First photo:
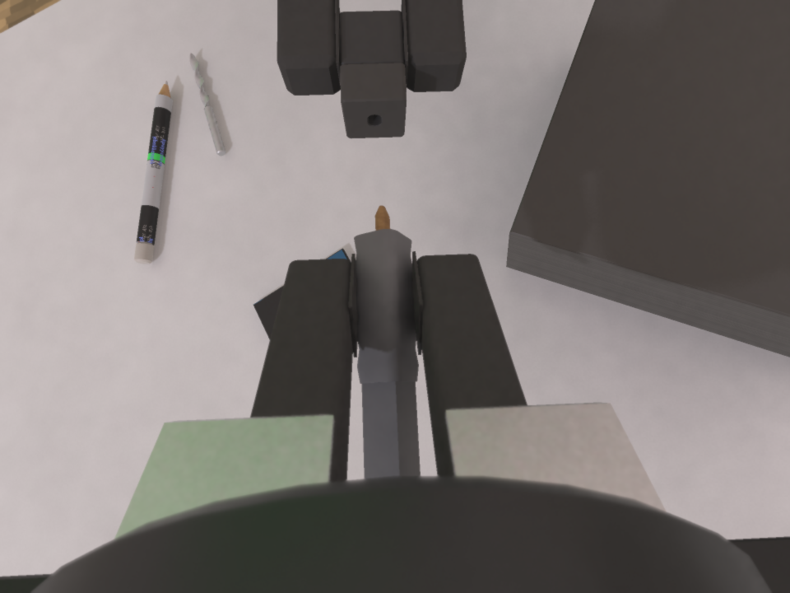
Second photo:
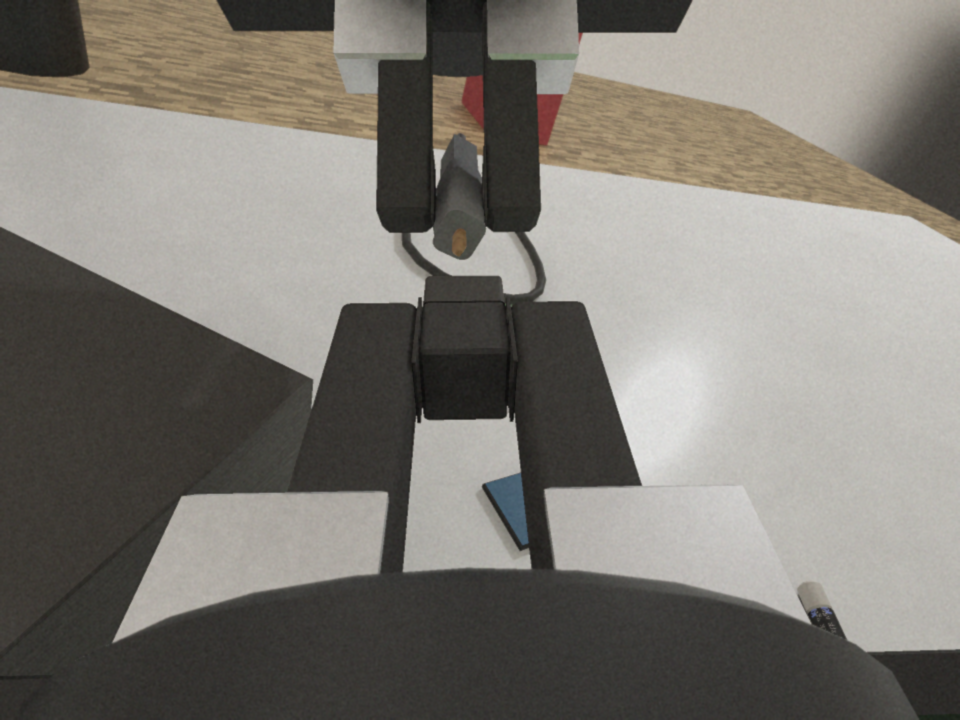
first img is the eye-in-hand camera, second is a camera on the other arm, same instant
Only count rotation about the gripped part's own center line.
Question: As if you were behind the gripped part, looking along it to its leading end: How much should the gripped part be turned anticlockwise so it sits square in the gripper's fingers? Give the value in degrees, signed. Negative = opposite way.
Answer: -29
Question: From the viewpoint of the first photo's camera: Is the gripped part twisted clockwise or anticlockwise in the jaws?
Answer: anticlockwise
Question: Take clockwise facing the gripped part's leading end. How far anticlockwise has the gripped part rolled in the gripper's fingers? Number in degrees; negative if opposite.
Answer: -29
